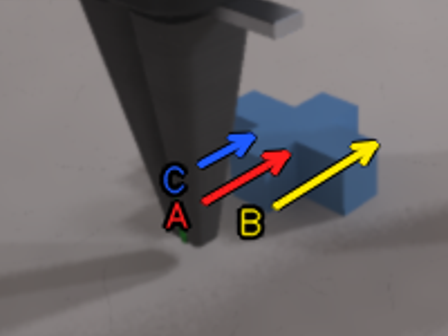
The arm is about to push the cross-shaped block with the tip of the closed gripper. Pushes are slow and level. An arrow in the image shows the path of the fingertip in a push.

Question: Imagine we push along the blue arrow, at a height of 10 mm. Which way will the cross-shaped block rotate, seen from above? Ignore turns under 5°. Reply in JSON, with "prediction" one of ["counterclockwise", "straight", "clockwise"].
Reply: {"prediction": "clockwise"}
